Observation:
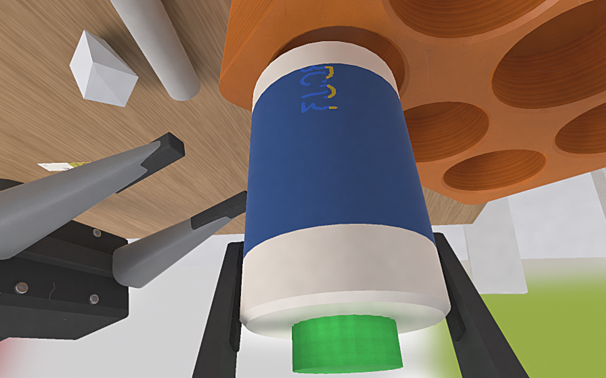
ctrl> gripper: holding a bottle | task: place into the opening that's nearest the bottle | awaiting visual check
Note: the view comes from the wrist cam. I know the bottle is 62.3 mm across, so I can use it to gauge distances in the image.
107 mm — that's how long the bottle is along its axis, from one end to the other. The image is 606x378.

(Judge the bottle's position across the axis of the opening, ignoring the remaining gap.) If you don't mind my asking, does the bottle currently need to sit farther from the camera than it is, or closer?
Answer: farther

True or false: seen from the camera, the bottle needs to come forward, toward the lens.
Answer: False

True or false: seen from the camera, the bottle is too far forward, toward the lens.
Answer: True

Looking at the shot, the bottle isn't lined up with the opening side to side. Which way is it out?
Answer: Left

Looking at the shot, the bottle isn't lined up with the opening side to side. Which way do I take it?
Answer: Right

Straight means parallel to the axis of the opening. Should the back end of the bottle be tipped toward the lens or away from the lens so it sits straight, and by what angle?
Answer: Away from the lens, 8°

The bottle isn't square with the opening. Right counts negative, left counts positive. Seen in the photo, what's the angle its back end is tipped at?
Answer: -4°

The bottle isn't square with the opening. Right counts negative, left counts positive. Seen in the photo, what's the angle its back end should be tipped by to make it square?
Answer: 4°
